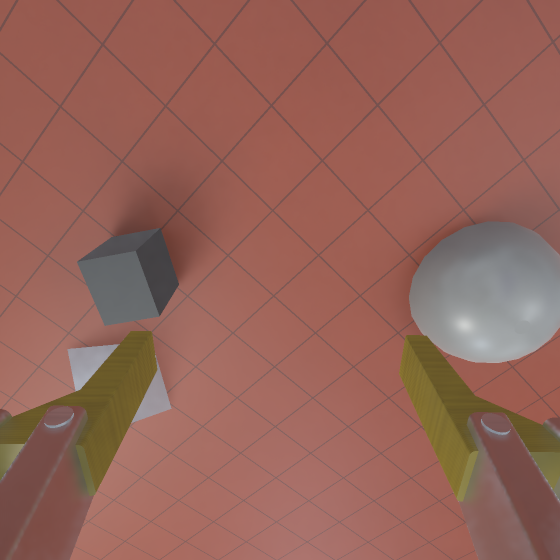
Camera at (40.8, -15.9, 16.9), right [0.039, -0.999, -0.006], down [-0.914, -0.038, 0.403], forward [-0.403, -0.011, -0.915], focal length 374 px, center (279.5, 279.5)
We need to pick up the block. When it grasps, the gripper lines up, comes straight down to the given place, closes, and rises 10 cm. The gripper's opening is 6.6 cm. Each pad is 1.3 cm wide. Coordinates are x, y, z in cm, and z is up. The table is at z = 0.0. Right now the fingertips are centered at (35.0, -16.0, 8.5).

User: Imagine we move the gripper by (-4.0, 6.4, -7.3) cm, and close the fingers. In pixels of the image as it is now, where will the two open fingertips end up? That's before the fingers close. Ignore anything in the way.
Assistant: (77, 329) and (212, 332)

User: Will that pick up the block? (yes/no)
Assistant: no

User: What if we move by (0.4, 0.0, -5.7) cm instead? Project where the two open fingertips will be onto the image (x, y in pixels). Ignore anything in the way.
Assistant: (198, 260) and (362, 263)

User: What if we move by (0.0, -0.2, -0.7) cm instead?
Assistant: (168, 338) and (402, 342)
